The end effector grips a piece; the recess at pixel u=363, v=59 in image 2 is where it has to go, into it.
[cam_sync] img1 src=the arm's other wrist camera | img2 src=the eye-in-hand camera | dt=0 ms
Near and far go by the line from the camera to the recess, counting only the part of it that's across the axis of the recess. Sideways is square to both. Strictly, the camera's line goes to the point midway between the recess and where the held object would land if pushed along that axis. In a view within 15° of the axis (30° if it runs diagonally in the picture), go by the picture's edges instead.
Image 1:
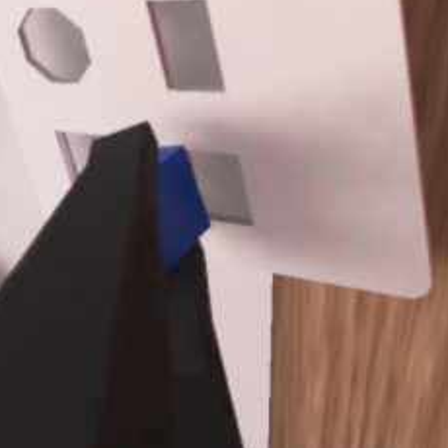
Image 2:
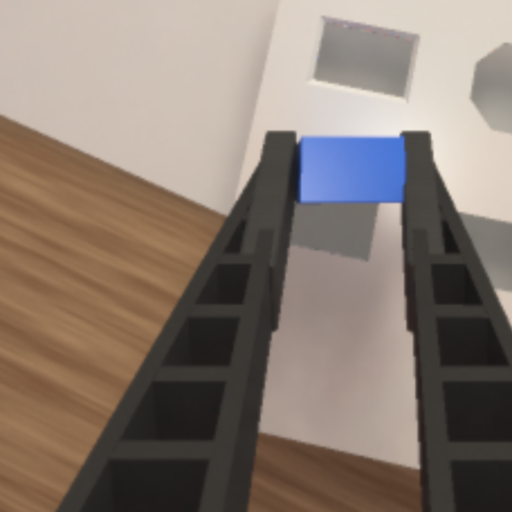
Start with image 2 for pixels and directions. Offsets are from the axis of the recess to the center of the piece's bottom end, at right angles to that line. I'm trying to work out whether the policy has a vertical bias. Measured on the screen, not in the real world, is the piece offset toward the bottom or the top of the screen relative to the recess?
Bottom
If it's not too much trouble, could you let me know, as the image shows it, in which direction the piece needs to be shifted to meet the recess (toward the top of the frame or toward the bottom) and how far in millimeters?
Toward the top of the frame, 21.0 mm
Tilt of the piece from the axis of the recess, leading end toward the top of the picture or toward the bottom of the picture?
Down
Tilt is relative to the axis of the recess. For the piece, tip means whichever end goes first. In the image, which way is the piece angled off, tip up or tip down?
Tip down
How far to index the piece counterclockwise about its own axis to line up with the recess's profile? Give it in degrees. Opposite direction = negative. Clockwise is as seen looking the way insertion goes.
-11
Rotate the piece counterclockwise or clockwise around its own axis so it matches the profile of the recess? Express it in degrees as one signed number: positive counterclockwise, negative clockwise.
-11
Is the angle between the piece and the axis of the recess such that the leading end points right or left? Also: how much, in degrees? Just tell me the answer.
7 degrees left
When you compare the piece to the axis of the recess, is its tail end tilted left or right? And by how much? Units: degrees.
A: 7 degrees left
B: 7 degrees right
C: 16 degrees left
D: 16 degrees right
B
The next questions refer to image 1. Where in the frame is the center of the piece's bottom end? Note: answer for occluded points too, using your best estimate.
[176, 186]
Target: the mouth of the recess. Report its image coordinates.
[91, 172]
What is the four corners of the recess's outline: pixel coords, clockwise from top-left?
[58, 134], [102, 138], [123, 211], [80, 204]
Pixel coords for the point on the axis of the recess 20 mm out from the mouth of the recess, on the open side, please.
[34, 231]
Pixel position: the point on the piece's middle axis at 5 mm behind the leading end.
[162, 198]
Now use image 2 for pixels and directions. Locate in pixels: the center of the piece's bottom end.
[342, 174]
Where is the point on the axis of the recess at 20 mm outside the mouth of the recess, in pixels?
[359, 46]
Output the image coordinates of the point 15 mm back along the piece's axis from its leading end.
[348, 171]
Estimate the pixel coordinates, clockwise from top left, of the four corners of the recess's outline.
[324, 21], [414, 38], [403, 97], [312, 79]
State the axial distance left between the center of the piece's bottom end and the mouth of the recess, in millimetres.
1.4
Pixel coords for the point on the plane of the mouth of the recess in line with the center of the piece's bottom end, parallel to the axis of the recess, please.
[342, 174]
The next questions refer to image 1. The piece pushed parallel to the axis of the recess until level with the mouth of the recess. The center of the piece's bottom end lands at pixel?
[179, 182]
